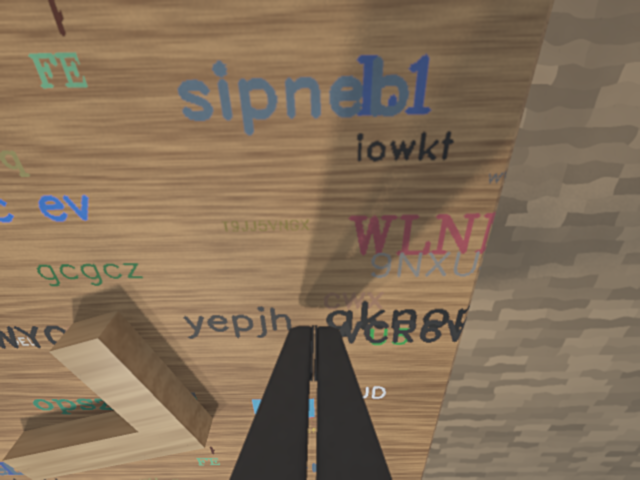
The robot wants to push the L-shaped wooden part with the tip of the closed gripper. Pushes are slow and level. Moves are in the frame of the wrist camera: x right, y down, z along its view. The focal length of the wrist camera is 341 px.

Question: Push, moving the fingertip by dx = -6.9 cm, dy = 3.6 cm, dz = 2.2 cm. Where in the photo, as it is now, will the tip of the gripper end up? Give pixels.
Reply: (148, 401)

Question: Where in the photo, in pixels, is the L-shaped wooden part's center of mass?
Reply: (115, 418)

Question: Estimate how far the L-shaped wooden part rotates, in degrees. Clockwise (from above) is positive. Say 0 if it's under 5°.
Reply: 0

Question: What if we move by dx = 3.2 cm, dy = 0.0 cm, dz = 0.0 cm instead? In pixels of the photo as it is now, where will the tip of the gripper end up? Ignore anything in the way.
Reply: (407, 329)

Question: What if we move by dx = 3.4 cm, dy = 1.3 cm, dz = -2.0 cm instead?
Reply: (429, 392)
